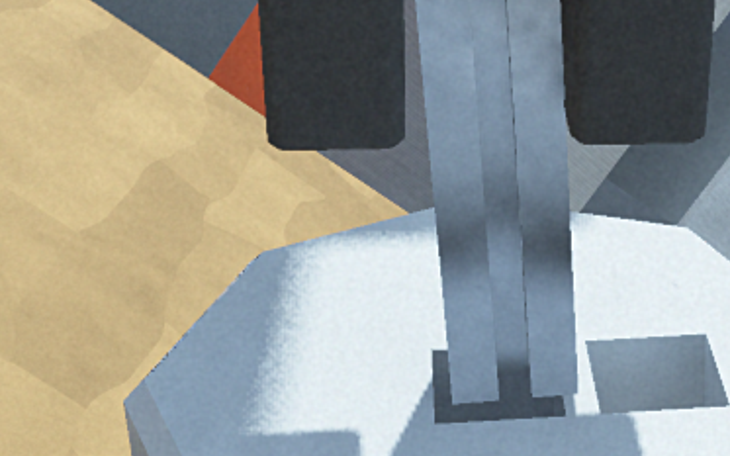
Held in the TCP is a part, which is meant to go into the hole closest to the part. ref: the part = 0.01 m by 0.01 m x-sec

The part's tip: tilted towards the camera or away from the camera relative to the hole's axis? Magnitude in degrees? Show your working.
If it were straight, the part would be seen about 55° from end-on
It's seen about 55° from end-on
Its rear end leans 55 - 55 = 0°
Final answer: 0°

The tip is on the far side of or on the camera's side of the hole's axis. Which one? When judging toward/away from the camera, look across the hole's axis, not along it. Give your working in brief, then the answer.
Tip at (511, 362), hole at (496, 381)
Gap along the axis ≈ 1.2 mm
Pushed straight in, it lands at (512, 374)
Its miss has a component of 6.8 px away from the camera
Scale that way ≈ 7.12 px/mm
Offset = 6.8 / 7.12 = 1.0 mm
Final answer: far side
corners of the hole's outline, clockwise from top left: (431, 349), (553, 342), (566, 416), (434, 424)
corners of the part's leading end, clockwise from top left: (449, 332), (566, 322), (578, 393), (452, 404)
